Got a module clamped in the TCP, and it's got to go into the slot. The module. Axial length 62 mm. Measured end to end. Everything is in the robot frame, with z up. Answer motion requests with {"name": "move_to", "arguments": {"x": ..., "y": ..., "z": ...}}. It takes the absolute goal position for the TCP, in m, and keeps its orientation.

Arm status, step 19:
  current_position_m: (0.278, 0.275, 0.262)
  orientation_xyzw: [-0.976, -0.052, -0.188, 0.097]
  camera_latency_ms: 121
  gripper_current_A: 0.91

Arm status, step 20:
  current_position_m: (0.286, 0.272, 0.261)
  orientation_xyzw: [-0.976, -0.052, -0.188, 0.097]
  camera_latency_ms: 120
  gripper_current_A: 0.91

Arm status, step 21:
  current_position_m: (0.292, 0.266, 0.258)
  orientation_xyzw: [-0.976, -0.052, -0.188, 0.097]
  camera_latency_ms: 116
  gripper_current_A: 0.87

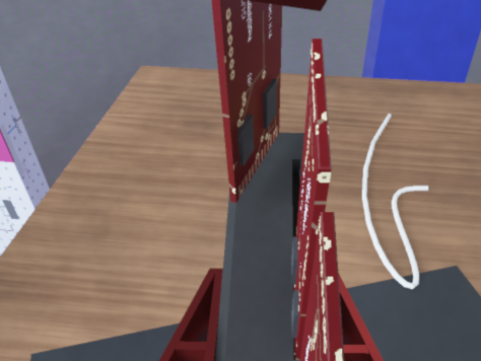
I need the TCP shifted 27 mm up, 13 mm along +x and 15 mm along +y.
{"name": "move_to", "arguments": {"x": 0.305, "y": 0.281, "z": 0.285}}
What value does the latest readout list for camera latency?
116 ms
